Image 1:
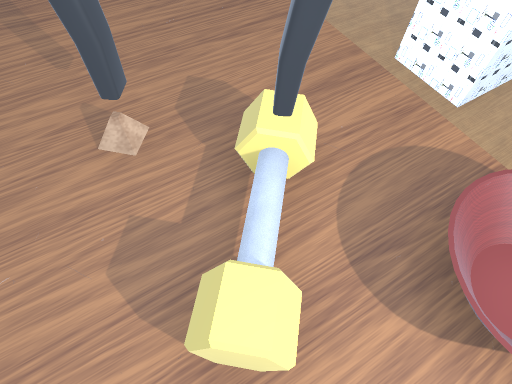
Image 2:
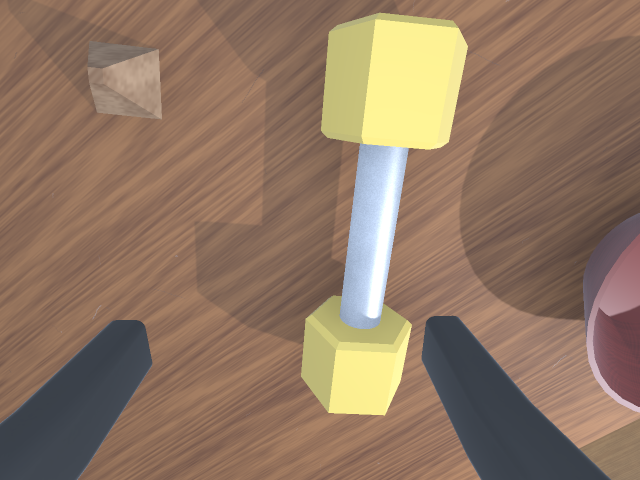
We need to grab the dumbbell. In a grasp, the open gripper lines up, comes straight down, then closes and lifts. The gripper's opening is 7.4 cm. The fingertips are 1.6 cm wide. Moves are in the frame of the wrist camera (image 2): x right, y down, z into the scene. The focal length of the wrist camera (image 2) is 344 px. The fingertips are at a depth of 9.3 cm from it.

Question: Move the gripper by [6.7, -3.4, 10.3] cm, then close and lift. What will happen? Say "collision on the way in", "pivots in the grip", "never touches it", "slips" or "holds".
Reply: collision on the way in

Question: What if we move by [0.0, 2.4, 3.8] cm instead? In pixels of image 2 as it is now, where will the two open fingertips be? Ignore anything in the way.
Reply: [199, 378] and [393, 374]

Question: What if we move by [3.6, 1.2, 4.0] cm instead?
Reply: [293, 344] and [484, 341]
